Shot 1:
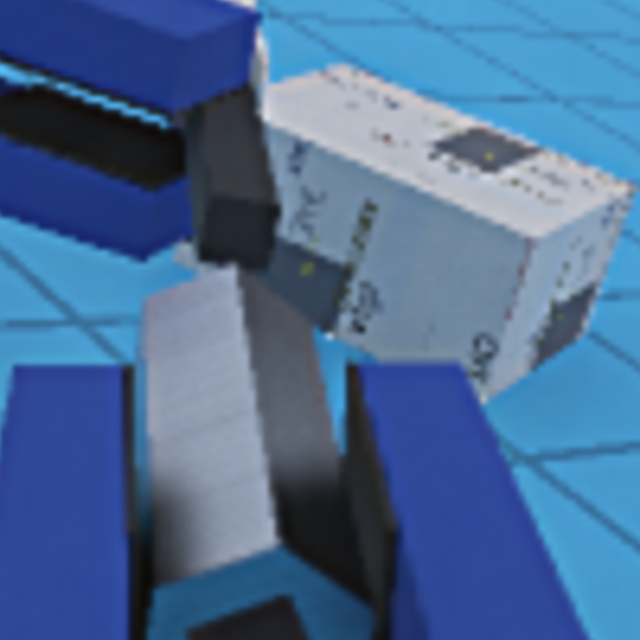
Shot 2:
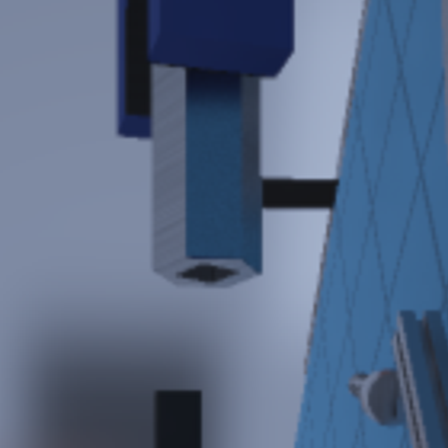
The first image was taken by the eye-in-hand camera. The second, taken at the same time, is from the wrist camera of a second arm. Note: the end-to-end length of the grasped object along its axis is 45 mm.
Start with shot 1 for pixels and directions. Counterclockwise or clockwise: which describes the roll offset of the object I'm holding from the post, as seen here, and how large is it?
Counterclockwise, 32°.
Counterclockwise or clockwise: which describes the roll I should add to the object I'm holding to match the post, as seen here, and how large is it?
Clockwise, 32°.
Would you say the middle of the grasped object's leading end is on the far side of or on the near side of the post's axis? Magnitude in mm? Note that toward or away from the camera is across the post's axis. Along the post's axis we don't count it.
Far side, 3 mm
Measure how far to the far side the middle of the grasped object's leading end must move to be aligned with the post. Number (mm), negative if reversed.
-3
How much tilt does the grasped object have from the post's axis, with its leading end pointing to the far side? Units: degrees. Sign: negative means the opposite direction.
0
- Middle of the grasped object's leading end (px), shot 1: [219, 351]
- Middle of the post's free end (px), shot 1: [239, 233]
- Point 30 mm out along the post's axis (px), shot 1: [262, 379]
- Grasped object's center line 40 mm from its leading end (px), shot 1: [250, 612]
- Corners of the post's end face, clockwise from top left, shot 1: [209, 192], [283, 205], [267, 274], [195, 261]
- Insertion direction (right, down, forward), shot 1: [-0.07, -0.44, 0.90]
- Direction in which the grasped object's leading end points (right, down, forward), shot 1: [-0.07, -0.44, 0.90]
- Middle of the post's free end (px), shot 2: [177, 394]
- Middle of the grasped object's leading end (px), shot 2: [207, 273]
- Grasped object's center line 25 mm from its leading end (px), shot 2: [207, 97]
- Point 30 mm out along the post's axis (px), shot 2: [177, 182]
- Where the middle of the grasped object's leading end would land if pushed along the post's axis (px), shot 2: [207, 392]
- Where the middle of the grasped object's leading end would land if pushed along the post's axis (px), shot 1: [209, 274]
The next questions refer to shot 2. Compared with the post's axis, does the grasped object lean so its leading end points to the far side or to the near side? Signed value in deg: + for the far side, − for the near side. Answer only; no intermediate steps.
0
